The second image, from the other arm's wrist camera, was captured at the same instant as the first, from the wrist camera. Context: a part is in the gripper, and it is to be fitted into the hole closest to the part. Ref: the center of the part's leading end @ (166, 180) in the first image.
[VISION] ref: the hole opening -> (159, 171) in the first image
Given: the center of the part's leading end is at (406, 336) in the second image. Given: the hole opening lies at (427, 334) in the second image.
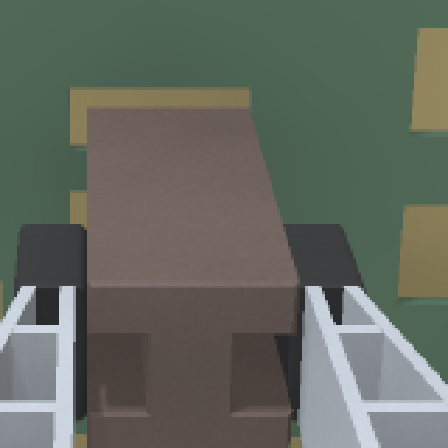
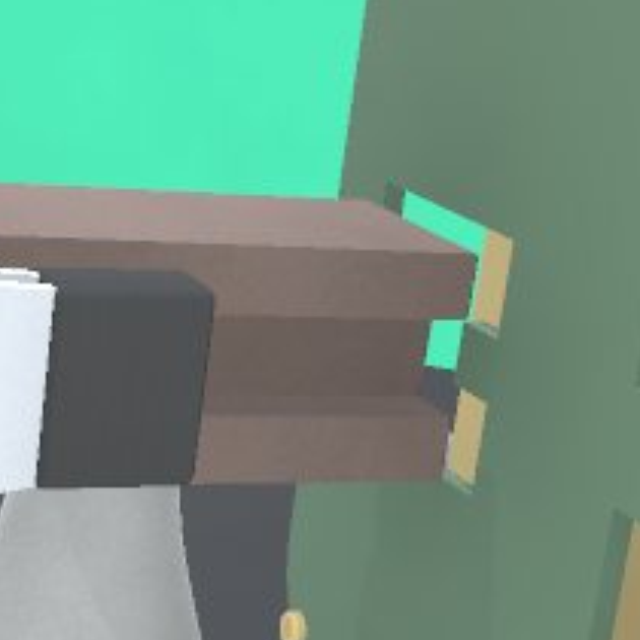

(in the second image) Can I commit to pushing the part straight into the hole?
Yes. It's lined up and straight, so guide it straight in.

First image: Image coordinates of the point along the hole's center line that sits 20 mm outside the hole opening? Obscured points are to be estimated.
(166, 232)

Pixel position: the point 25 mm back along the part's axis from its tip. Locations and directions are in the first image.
(176, 260)

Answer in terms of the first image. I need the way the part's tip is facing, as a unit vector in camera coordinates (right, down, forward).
[0.00, -0.31, 0.95]

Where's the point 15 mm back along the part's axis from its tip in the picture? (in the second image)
(281, 333)

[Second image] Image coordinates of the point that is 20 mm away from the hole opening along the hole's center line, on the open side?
(260, 331)

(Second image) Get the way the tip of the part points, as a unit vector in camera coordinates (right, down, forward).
[0.91, 0.01, 0.41]

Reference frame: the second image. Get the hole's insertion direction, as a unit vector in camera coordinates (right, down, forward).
[0.91, 0.01, 0.41]

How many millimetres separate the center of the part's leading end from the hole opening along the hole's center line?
3.0 mm

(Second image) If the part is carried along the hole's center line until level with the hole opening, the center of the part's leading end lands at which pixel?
(431, 336)

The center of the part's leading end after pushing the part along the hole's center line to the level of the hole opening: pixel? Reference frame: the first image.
(164, 171)

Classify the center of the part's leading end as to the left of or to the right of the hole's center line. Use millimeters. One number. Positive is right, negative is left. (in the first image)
0.9

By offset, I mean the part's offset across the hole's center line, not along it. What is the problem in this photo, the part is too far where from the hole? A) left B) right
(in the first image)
B
